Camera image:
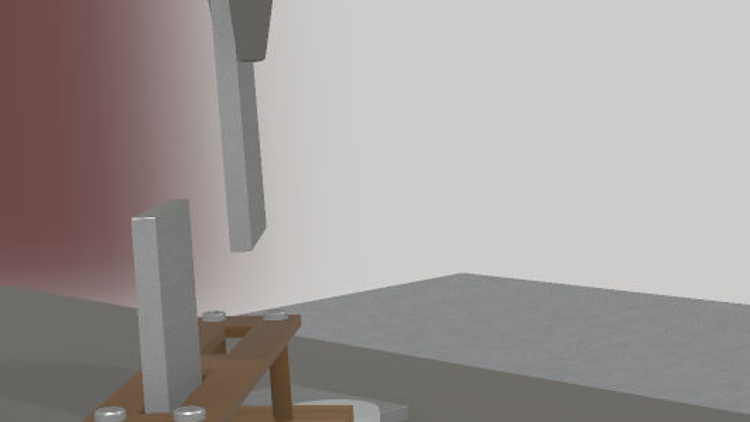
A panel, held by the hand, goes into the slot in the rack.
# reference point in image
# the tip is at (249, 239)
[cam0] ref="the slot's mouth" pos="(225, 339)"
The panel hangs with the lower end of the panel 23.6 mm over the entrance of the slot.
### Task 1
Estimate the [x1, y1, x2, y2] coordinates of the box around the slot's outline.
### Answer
[197, 326, 251, 354]
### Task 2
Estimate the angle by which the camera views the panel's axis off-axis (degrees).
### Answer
81°
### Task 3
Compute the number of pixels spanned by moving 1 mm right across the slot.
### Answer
4.3
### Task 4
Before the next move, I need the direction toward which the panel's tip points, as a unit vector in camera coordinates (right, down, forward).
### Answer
[0.08, 1.00, 0.03]
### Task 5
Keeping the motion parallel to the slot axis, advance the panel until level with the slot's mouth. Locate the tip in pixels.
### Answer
(256, 341)
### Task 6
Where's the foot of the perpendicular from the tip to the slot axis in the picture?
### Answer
(218, 239)
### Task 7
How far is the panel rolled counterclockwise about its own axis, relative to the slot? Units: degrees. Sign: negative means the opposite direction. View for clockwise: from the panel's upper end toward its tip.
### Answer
3
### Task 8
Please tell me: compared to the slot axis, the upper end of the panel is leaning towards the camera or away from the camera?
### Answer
towards
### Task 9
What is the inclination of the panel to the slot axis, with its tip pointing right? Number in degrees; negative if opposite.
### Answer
0
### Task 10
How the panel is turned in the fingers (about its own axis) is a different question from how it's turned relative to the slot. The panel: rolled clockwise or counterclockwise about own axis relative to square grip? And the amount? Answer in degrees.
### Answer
clockwise, 14°
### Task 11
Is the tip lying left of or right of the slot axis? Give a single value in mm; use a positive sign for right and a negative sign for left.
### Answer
7.3
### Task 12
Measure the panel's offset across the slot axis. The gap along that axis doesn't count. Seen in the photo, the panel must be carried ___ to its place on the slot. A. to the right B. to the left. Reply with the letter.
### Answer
B
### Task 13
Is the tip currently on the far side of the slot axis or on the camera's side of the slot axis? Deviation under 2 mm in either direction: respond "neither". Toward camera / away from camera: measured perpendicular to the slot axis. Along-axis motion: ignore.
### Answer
camera's side
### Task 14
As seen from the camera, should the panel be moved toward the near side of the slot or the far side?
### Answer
far
